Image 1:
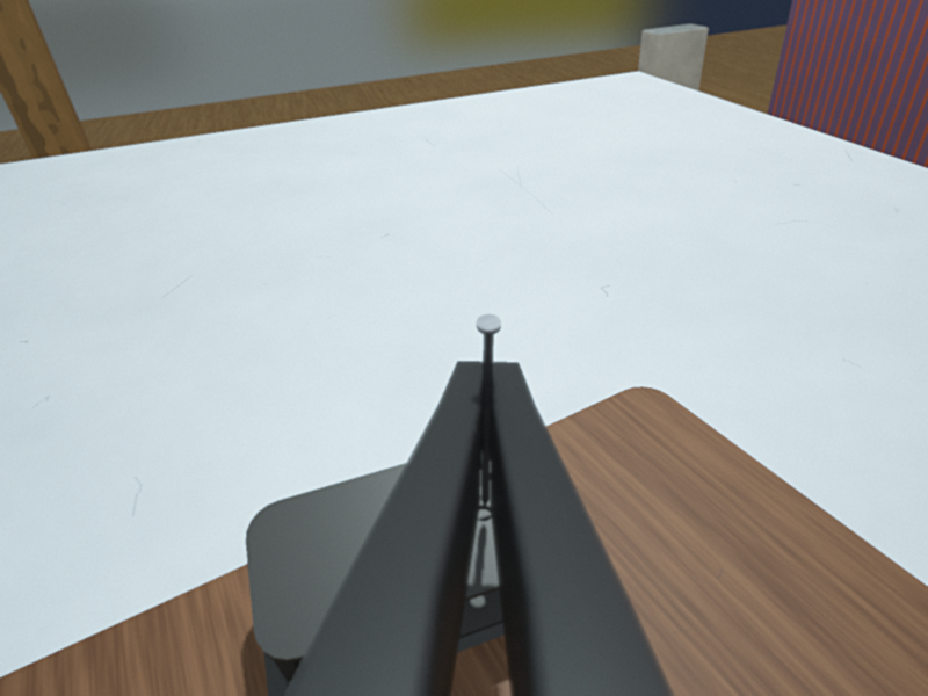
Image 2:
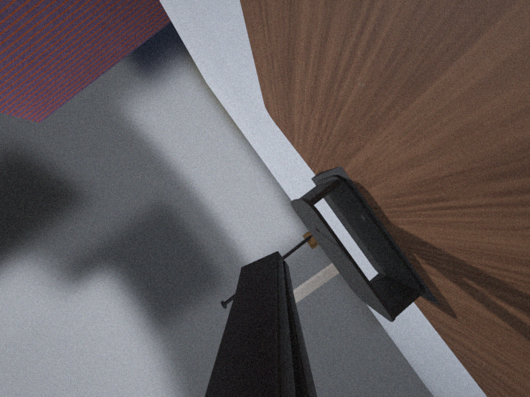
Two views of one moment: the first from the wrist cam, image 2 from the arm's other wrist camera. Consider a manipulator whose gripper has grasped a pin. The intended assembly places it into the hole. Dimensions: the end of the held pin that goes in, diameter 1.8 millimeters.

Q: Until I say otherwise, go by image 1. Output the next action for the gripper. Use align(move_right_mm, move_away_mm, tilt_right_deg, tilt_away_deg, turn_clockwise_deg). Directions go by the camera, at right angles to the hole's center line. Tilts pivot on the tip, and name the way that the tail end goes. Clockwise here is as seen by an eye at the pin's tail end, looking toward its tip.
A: align(-0.3, 0.4, 0, 0, 0)
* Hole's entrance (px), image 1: (483, 512)
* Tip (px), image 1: (485, 505)
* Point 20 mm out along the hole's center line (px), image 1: (484, 462)
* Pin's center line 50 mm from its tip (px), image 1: (488, 347)
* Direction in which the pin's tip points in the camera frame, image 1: [0.01, 0.71, 0.70]
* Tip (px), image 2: (312, 235)
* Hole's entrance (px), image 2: (317, 230)
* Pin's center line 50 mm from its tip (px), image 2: (232, 297)
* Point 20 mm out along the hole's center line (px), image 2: (287, 254)
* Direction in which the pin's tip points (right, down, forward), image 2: [0.80, -0.59, 0.12]
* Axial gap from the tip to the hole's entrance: 3.7 mm
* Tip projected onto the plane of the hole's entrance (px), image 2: (318, 230)
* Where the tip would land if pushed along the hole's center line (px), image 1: (484, 514)
